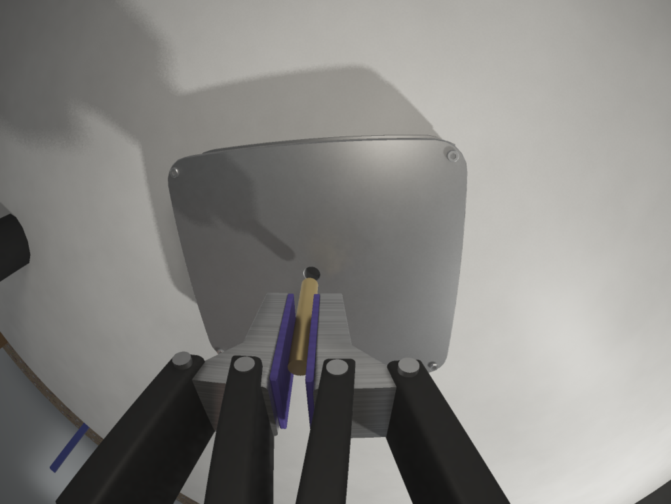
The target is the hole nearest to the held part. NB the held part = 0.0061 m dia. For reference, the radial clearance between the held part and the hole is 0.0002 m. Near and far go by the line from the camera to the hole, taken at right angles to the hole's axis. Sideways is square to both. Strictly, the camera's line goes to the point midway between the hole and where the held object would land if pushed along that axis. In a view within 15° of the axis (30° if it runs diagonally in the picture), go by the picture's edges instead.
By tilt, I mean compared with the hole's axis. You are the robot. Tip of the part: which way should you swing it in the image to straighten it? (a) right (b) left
a

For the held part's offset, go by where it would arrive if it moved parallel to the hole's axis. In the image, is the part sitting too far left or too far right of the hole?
Right

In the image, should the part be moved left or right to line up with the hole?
Left

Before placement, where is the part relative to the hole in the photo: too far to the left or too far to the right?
It's too far to the right.
